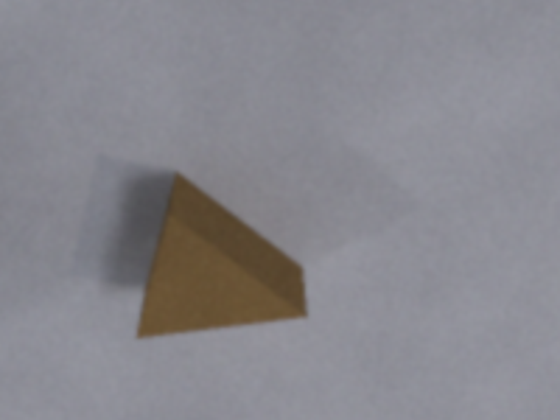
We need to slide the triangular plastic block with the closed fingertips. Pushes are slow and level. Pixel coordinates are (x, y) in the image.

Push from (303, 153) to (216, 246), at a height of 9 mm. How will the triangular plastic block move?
It slides along with almost no turn.
